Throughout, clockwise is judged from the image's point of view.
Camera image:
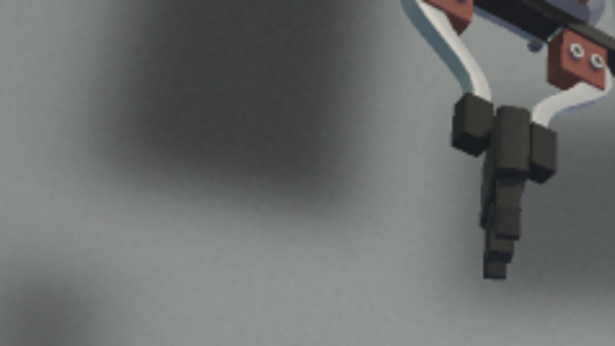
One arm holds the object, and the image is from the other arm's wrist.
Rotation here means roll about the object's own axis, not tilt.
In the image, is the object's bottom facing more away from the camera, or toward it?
Toward

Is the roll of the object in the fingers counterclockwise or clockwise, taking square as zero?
Counterclockwise
